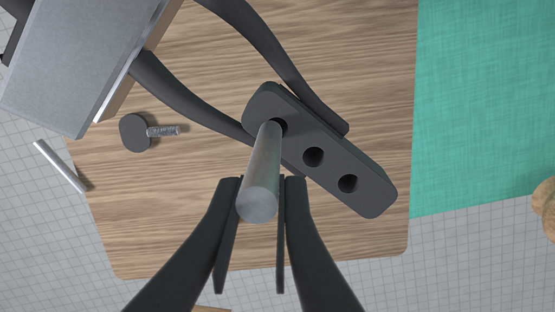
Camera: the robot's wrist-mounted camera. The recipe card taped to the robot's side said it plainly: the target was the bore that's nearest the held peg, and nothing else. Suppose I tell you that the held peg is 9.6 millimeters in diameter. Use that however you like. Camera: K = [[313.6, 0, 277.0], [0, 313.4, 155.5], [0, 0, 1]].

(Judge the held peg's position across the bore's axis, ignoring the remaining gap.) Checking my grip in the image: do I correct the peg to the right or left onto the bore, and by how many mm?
Right, 2.3 mm
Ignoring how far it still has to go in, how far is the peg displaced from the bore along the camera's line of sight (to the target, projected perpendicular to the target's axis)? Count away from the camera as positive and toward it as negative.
+0.8 mm
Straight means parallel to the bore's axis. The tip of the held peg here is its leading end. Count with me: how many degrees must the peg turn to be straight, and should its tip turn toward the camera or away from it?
4 degrees, toward the camera.
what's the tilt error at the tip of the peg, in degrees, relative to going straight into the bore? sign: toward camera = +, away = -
-4°
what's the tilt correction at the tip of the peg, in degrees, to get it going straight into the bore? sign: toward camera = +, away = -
+4°
